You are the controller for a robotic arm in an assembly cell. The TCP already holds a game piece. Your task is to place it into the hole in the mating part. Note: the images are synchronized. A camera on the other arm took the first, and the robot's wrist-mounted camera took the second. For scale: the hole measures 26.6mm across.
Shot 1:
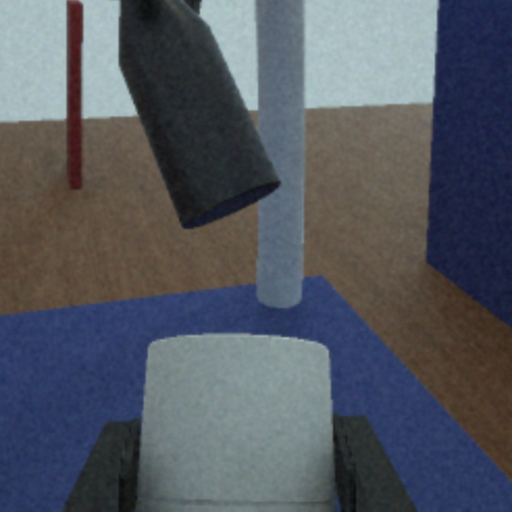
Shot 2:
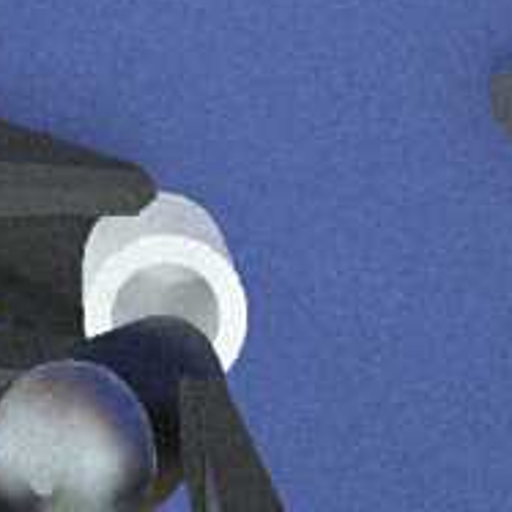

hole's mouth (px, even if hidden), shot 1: (238, 348)
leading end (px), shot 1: (232, 207)
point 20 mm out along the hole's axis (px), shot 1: (240, 254)
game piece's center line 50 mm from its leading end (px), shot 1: (157, 29)
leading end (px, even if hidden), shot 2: (164, 384)
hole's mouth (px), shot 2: (165, 317)
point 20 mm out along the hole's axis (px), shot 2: (174, 362)
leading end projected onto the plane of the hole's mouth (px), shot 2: (152, 312)
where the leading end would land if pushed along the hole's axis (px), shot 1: (229, 346)
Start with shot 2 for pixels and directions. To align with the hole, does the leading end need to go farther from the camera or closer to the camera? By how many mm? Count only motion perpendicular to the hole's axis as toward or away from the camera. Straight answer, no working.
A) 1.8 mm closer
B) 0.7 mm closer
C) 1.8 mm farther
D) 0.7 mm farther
C
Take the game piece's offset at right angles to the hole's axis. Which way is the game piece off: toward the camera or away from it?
Toward the camera, 1.8 mm.
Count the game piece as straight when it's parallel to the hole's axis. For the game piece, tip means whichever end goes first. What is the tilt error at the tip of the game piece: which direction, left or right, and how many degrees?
Right, 11°
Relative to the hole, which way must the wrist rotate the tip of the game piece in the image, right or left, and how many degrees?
Left, 11 degrees
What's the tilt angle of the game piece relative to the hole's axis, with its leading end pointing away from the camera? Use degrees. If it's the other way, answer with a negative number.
25
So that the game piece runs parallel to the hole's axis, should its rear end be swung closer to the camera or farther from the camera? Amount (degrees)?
farther, 25 degrees
